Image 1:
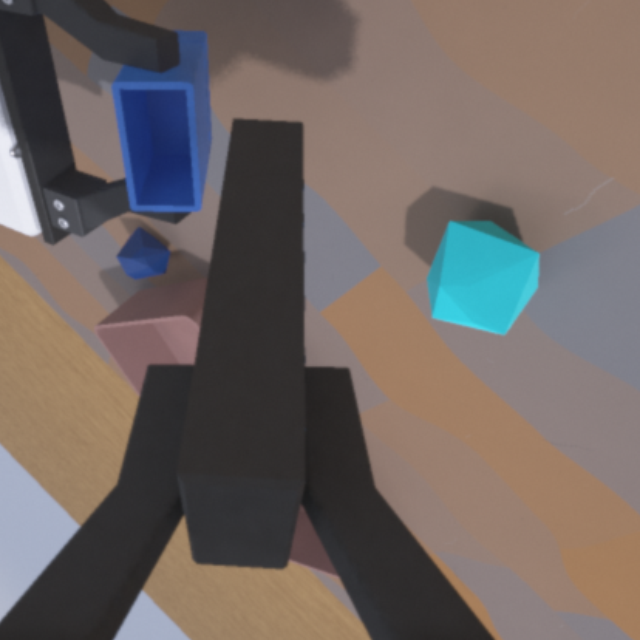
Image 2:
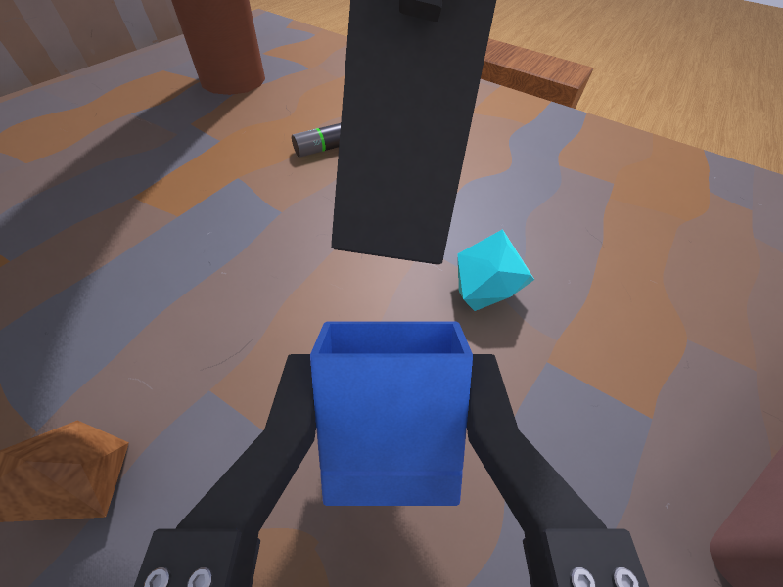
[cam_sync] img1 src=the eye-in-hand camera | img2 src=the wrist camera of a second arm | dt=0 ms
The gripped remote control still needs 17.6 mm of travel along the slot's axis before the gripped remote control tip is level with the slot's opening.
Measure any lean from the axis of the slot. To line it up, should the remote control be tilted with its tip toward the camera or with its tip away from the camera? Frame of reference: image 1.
Tilt it 8° with its tip away from the camera.

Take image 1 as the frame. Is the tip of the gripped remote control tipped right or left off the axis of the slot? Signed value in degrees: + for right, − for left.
1

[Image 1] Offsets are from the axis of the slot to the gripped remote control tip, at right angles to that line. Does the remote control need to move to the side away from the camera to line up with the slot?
Yes

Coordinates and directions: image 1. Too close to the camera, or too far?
Too close.

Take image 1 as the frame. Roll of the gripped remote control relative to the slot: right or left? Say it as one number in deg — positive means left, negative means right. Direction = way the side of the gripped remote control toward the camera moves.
-2
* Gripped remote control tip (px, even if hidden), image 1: [265, 177]
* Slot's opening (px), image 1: [159, 151]
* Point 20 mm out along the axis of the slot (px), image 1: [149, 185]
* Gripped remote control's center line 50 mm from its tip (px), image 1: [254, 324]
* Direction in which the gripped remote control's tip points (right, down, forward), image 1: [0.05, -0.71, 0.70]
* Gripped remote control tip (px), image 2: [387, 251]
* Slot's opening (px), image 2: [391, 337]
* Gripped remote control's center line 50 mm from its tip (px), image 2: [411, 86]
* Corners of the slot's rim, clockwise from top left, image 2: [330, 323], [452, 323], [464, 353], [318, 353]
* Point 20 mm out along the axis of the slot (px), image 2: [391, 268]
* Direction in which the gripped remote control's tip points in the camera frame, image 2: [-0.14, 0.91, 0.38]
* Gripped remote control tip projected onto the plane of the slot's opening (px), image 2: [387, 298]
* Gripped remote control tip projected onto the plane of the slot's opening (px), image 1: [265, 148]

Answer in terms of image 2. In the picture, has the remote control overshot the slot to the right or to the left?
It has overshot to the left.

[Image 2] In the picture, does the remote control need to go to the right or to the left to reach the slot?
It needs to go to the right.
